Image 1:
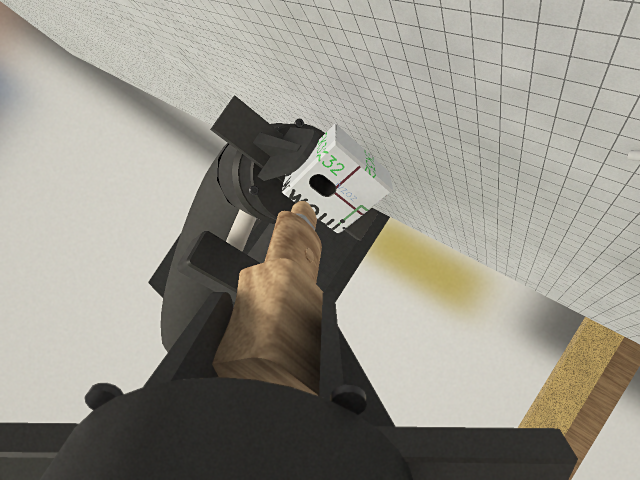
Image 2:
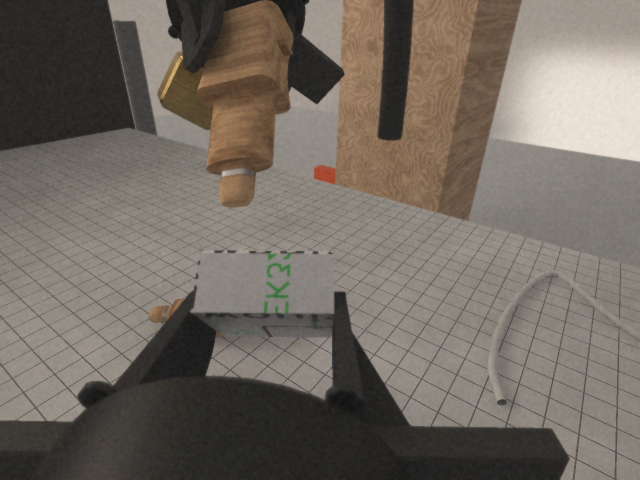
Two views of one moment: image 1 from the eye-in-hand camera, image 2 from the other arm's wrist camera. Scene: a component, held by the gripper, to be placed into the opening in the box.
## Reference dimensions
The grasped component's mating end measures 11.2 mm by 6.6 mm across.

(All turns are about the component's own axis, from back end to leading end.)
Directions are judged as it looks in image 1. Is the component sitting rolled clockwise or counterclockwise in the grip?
counterclockwise
